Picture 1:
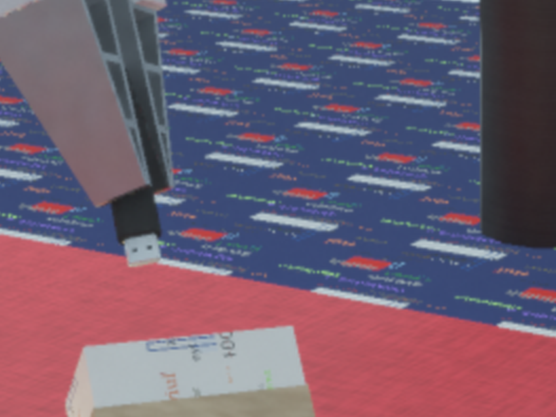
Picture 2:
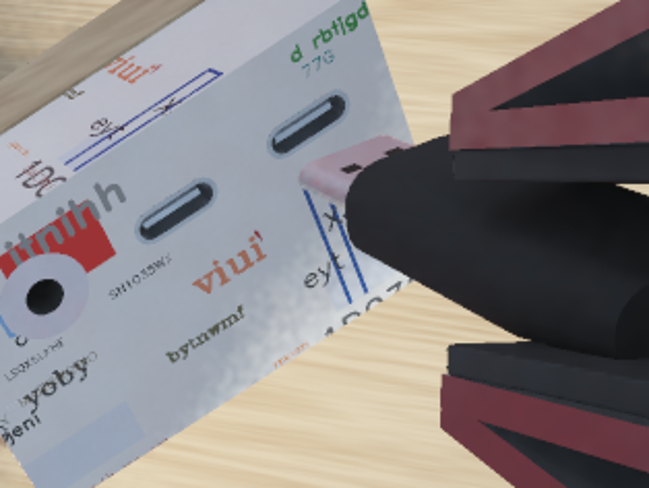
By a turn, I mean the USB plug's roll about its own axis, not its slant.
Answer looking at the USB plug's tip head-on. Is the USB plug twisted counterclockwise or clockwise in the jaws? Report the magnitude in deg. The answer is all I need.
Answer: 22° clockwise

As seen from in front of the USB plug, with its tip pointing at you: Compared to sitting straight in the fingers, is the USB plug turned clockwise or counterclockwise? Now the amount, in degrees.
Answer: 22° clockwise

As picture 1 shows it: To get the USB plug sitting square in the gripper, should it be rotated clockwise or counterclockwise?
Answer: Counterclockwise
